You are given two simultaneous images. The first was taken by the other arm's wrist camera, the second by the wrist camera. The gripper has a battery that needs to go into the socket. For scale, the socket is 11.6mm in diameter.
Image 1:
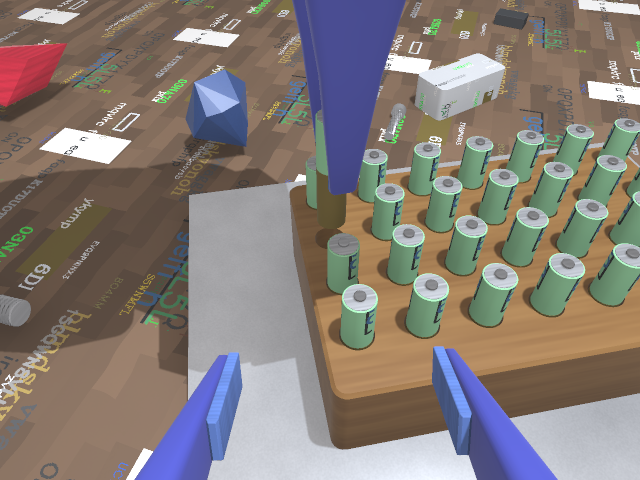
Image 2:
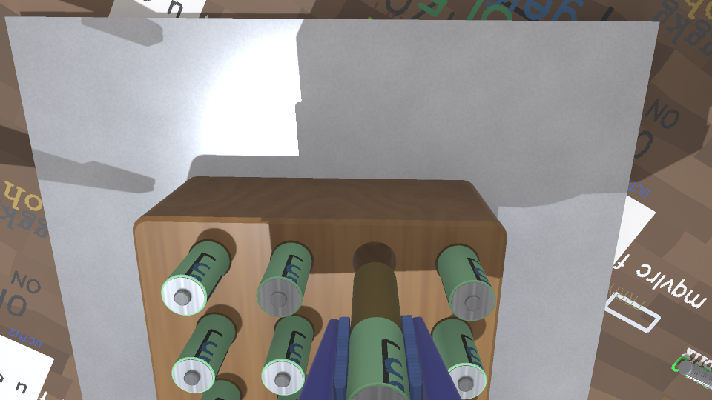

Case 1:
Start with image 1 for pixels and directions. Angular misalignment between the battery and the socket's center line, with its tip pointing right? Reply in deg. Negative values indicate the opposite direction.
0
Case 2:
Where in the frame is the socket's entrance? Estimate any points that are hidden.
(330, 238)
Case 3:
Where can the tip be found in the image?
(331, 219)
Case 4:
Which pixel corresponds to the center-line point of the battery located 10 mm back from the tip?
(331, 199)
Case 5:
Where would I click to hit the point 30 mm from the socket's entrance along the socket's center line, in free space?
(330, 176)
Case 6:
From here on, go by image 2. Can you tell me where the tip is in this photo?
(375, 280)
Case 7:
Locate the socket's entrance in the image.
(374, 262)
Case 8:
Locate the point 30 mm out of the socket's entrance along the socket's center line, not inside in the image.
(376, 325)
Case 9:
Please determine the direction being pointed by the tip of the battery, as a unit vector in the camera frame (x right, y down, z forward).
[0.02, -0.31, 0.95]
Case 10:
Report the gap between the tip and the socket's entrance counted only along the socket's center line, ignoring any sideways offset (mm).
10
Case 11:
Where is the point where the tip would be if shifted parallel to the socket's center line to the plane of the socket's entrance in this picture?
(374, 263)
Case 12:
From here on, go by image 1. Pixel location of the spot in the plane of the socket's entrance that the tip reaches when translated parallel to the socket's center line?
(331, 238)
